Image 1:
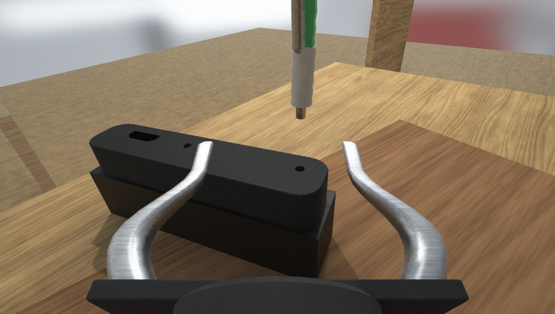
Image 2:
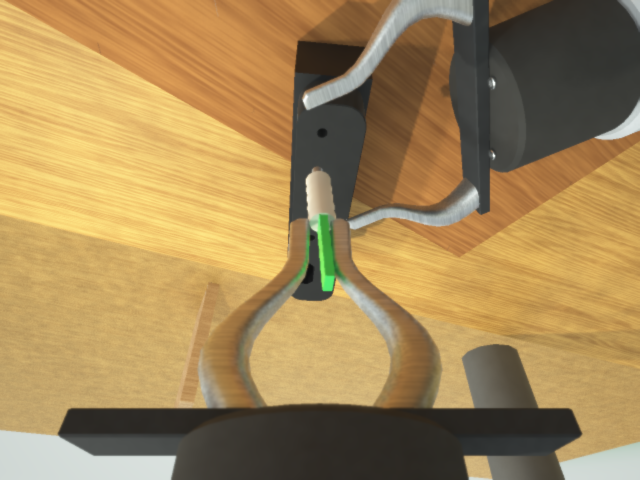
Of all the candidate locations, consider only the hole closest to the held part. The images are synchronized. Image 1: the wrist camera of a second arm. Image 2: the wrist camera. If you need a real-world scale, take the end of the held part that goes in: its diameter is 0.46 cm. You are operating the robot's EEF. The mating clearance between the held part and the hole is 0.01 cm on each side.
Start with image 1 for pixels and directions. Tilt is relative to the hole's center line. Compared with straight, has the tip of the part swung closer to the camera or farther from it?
farther
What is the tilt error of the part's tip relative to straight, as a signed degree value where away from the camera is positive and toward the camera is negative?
+4°
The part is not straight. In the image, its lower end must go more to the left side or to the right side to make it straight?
right
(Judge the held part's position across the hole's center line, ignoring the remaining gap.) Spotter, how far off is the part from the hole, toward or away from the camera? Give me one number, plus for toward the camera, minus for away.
-2.2 mm
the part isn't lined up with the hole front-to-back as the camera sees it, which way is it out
back, away from the camera
